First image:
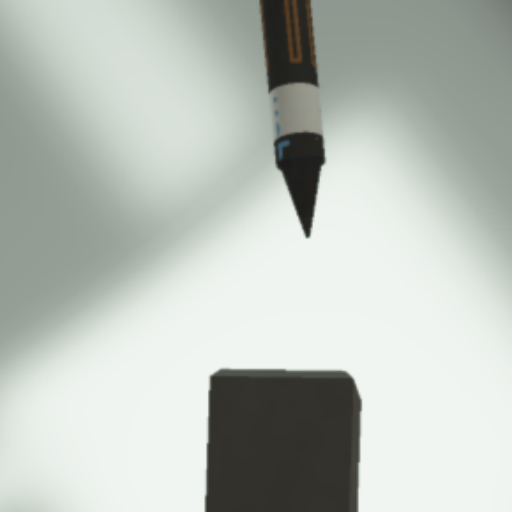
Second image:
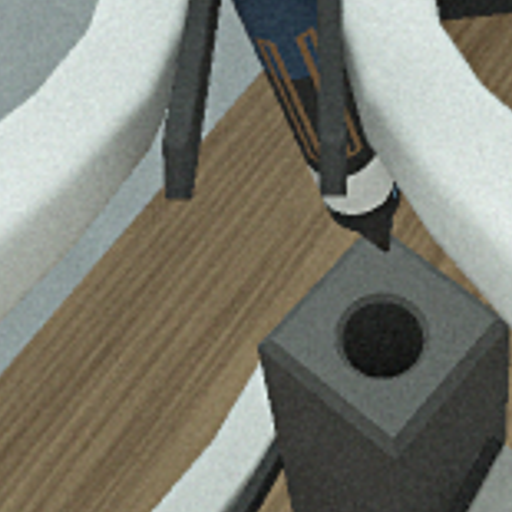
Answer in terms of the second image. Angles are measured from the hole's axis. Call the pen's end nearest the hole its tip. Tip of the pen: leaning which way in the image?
Right
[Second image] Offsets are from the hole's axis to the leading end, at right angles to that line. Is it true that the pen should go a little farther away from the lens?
Yes
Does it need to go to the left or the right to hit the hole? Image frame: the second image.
left
